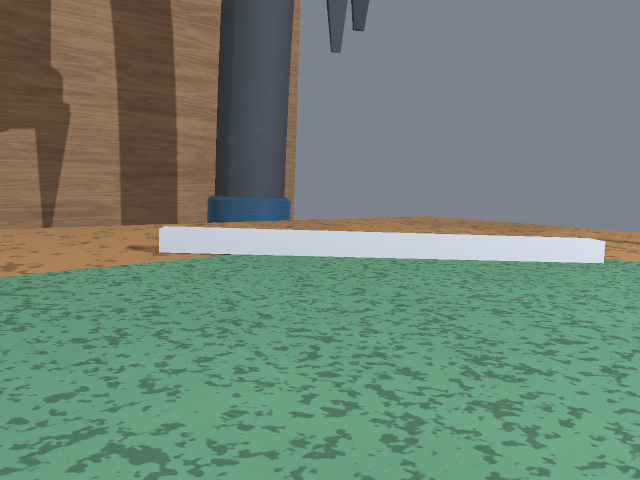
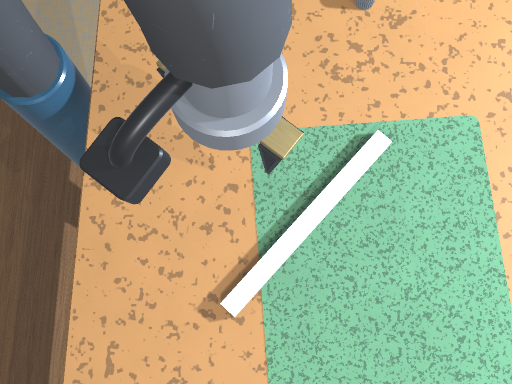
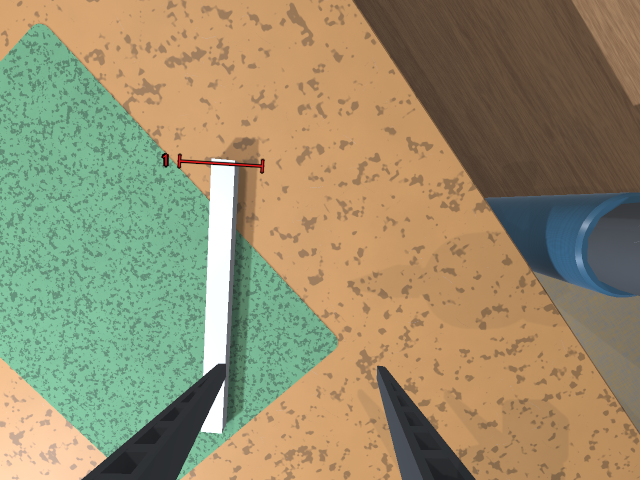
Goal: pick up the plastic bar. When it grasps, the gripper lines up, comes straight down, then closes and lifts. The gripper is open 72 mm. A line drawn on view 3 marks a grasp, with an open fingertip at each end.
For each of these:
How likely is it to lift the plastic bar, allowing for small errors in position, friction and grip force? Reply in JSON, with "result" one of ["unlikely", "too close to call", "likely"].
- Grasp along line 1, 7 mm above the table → {"result": "likely"}
